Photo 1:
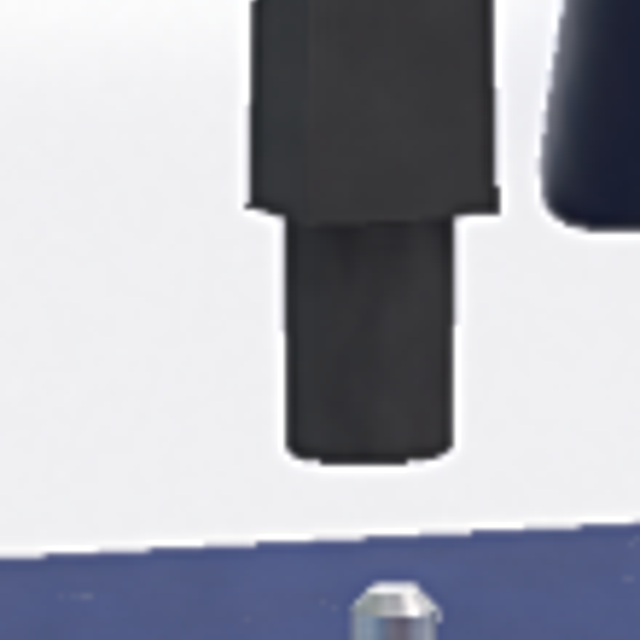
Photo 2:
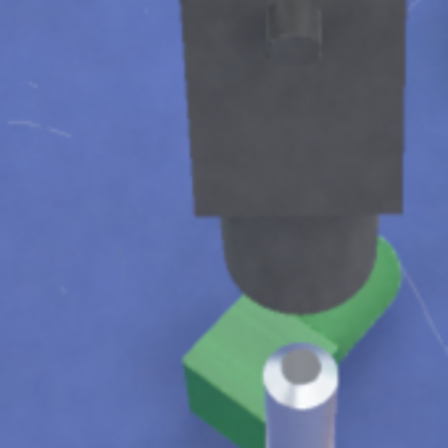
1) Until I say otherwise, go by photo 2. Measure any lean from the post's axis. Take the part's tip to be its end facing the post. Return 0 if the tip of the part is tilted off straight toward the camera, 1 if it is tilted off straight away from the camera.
1
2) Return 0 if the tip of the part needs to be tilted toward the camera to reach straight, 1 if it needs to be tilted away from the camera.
0
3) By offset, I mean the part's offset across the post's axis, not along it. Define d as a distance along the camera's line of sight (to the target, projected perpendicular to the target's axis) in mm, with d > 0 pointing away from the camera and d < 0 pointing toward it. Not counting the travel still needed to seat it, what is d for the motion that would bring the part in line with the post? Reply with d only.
-7
